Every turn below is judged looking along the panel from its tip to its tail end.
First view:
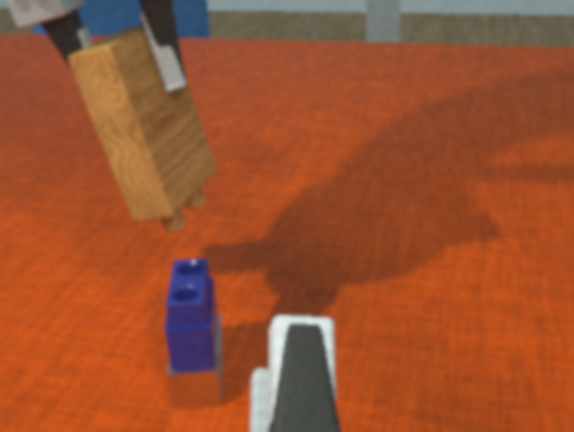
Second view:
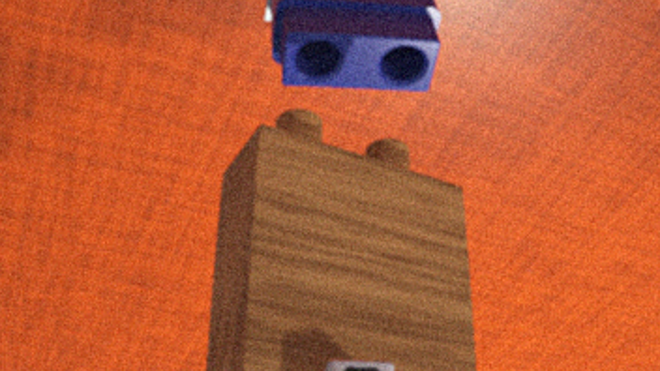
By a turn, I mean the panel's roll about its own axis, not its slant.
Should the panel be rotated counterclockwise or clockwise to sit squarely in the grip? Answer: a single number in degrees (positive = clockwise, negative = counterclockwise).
20.9

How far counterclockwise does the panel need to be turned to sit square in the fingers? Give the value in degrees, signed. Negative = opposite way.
-20.9
